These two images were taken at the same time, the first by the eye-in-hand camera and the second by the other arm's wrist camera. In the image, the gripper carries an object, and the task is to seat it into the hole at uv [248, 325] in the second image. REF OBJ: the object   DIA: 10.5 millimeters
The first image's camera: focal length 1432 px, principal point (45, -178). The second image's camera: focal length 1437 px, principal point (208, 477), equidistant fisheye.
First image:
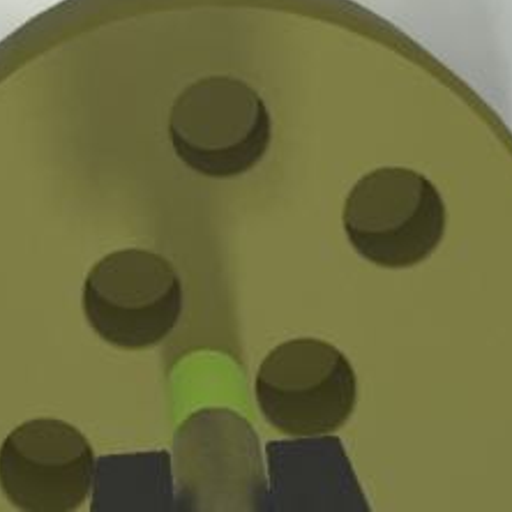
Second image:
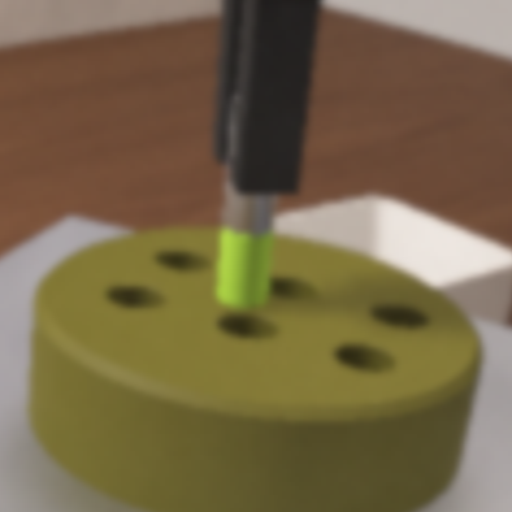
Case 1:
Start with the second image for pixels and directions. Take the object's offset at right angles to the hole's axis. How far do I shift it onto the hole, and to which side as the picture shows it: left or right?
2 mm to the right
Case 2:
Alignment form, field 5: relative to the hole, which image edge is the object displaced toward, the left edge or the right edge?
Left edge
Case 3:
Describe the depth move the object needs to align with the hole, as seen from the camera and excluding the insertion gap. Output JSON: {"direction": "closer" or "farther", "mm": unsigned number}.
{"direction": "closer", "mm": 13}
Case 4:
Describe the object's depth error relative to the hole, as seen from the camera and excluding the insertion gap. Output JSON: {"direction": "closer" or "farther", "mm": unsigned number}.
{"direction": "farther", "mm": 13}
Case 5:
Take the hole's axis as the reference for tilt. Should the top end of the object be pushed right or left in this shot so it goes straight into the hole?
Right.
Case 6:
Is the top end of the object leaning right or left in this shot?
Left.
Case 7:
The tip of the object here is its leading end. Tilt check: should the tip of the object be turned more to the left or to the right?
left
